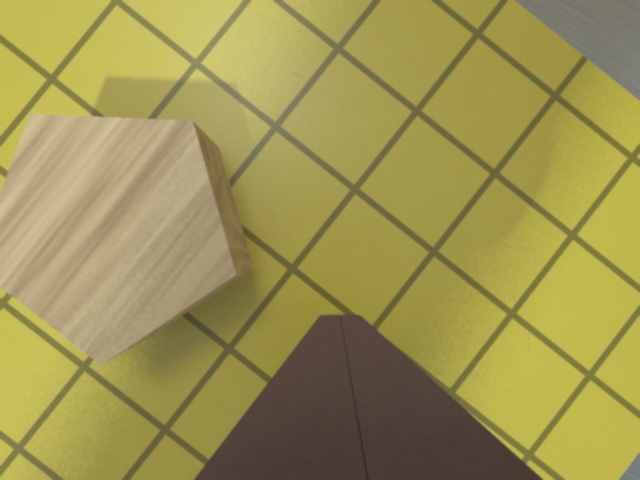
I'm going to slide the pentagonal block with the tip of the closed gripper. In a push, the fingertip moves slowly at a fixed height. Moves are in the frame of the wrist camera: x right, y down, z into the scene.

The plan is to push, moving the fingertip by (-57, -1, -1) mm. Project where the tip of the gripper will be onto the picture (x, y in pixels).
(155, 316)

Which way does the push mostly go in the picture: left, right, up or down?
left

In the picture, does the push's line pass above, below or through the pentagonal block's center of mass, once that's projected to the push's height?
Below it

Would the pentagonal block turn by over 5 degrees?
Yes
